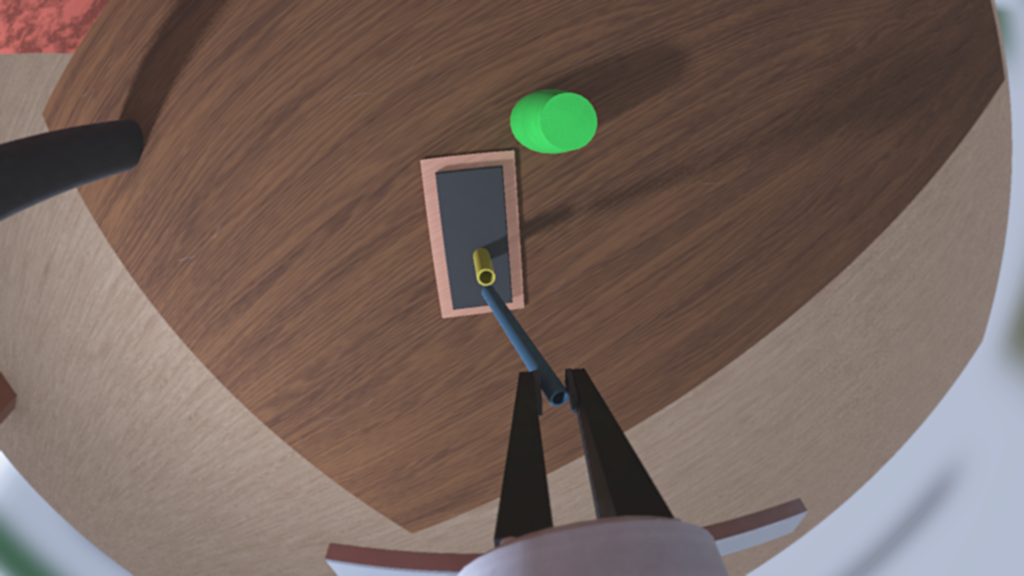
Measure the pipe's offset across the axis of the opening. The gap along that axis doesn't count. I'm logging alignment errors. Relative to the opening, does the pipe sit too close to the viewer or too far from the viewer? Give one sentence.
It sits too far from the viewer.
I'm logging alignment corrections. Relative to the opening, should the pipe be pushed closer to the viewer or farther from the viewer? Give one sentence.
It should be pushed closer to the viewer.
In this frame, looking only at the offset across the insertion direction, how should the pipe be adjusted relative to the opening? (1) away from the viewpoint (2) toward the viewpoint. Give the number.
2
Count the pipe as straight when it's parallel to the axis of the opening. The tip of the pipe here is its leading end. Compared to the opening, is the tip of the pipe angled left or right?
Left.
